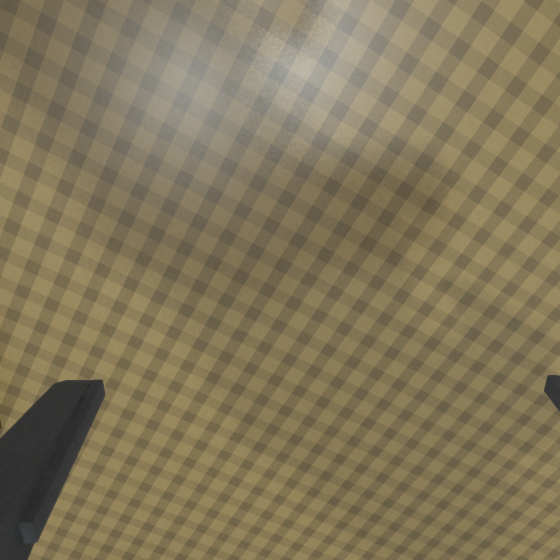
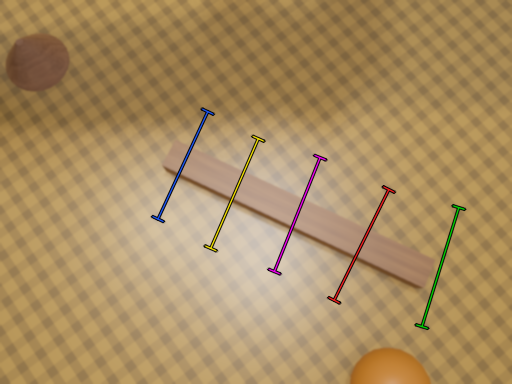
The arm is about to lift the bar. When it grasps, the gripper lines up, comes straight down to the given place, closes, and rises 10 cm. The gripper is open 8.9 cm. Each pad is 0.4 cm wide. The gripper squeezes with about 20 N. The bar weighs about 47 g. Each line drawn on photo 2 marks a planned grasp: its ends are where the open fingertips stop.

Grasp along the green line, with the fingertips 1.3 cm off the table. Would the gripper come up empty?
Yes
